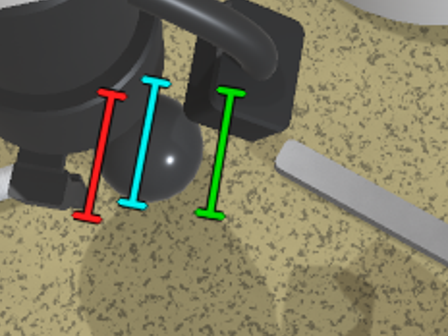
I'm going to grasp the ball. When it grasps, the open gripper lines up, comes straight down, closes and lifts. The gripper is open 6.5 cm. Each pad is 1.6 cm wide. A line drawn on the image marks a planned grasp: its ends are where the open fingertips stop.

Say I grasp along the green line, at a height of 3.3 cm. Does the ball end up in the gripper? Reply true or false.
false
